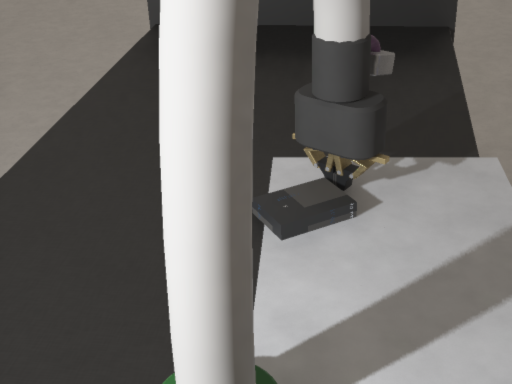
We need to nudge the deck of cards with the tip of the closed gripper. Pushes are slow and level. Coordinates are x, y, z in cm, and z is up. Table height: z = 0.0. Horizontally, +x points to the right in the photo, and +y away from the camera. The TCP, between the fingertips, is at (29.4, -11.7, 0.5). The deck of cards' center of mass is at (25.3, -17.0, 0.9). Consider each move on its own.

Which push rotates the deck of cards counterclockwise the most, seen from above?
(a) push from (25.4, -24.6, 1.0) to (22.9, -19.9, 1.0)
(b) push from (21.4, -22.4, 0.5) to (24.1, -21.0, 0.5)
(b)
